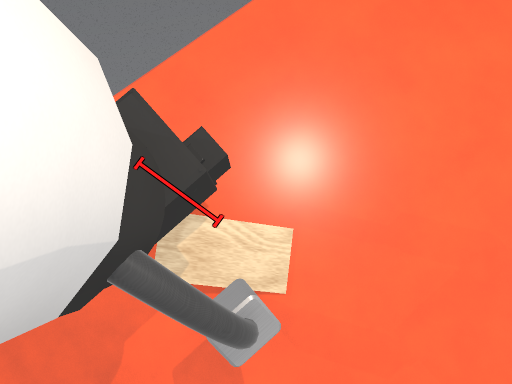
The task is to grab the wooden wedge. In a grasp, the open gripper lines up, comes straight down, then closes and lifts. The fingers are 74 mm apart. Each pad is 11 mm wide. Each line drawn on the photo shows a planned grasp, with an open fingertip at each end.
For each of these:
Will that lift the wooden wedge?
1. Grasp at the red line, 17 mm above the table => No.
